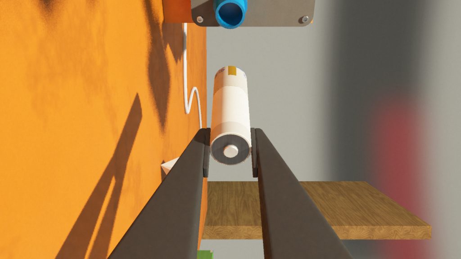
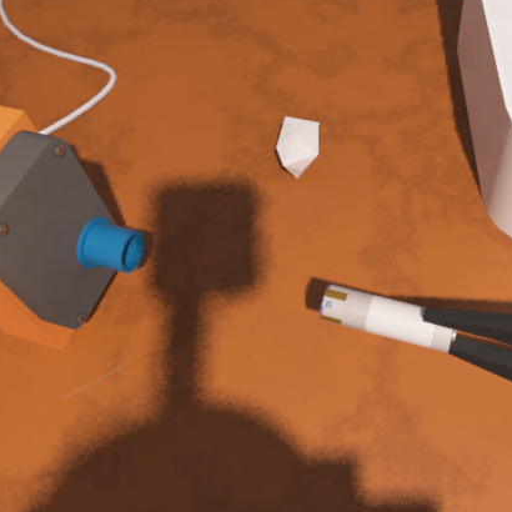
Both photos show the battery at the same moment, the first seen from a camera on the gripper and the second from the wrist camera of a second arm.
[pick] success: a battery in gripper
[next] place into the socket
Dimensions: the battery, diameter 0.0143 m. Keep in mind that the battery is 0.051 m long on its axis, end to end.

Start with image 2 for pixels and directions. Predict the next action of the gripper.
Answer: It's lined up and straight, so slide it straight in.
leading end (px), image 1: (230, 80)
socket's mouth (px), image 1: (230, 14)
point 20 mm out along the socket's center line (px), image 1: (230, 26)
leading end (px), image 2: (325, 301)
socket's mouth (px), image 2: (132, 252)
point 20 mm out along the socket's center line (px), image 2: (175, 263)
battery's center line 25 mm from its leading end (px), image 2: (387, 317)
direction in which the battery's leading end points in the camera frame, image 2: [-0.96, -0.21, 0.21]
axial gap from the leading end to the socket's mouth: 85 mm
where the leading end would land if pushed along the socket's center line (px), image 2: (132, 252)
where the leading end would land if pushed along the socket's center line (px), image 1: (230, 14)
